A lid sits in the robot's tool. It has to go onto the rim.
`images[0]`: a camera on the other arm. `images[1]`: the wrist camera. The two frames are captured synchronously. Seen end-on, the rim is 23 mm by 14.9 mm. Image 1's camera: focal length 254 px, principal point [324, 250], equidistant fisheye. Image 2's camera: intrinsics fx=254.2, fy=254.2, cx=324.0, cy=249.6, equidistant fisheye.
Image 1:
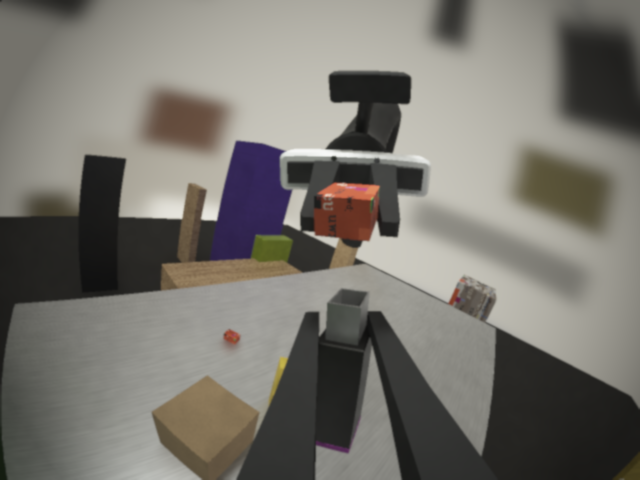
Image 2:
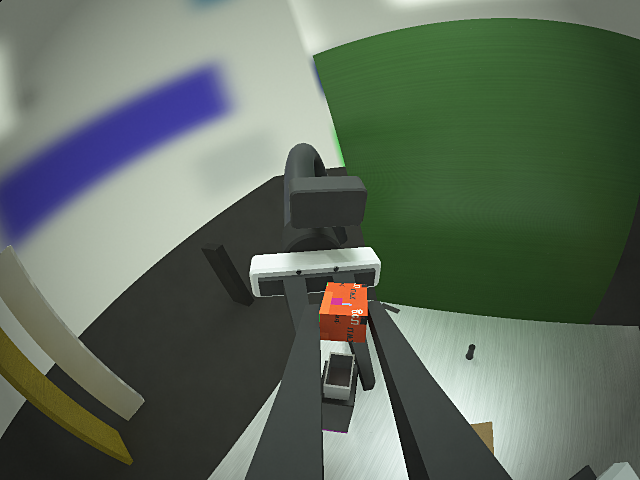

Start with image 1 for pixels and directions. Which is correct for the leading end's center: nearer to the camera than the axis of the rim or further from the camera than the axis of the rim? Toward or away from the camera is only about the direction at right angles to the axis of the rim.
Nearer
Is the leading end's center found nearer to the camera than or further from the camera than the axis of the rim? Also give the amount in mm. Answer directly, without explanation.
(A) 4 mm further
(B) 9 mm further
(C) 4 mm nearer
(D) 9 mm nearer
D
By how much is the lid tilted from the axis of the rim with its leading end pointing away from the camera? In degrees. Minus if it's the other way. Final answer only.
16
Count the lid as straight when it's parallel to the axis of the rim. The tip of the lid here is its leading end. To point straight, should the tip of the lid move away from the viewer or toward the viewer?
toward
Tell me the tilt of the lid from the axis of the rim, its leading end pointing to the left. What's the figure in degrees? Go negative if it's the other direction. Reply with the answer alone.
-1
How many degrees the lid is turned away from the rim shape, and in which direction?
2° counterclockwise
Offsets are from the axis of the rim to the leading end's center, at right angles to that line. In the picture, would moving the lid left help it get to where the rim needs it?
No
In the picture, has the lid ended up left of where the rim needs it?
Yes
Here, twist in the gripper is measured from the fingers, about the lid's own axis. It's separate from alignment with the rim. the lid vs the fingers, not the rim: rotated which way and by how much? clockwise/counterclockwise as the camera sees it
clockwise, 9°
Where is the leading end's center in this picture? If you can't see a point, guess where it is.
[349, 226]
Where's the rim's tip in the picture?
[350, 296]
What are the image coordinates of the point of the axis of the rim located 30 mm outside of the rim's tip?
[354, 232]
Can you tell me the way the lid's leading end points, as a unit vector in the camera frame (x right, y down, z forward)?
[0.01, 0.91, 0.42]
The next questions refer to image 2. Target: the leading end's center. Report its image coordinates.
[344, 323]
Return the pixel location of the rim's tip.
[339, 369]
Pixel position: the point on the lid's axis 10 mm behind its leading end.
[345, 306]
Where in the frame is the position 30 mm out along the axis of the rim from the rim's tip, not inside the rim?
[341, 341]
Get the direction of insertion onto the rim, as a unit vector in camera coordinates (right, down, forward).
[0.02, 0.81, 0.59]
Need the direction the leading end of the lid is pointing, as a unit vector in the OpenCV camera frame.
[0.01, 0.94, 0.35]
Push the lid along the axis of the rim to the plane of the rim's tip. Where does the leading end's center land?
[342, 356]
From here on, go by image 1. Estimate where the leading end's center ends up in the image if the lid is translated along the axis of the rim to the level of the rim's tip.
[344, 303]
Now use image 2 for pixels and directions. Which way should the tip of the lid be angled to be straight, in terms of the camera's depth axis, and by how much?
Away from the camera, 16°
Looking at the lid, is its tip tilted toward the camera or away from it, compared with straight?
toward
